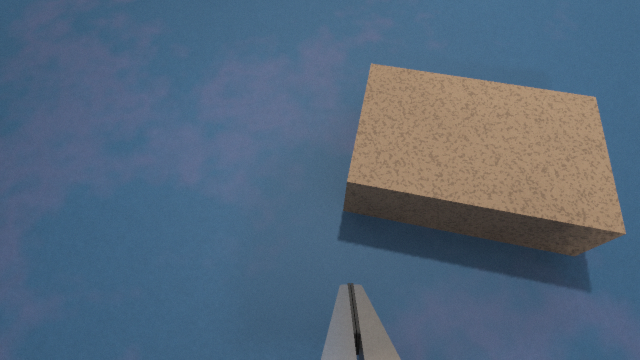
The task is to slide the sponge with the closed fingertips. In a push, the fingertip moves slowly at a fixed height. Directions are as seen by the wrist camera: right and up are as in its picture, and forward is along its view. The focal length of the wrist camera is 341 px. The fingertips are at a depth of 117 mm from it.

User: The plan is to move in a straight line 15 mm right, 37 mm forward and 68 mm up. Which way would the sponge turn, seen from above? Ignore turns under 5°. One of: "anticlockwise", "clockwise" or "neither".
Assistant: clockwise

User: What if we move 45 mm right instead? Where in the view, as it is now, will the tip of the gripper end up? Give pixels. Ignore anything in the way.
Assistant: (480, 292)

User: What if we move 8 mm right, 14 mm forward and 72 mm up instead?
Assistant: (368, 92)

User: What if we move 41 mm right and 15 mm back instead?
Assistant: (491, 309)

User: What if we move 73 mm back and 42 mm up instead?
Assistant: (400, 152)

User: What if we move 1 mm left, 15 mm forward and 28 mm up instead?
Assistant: (343, 206)

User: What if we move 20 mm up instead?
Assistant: (351, 234)

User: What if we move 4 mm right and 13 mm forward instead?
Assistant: (358, 281)
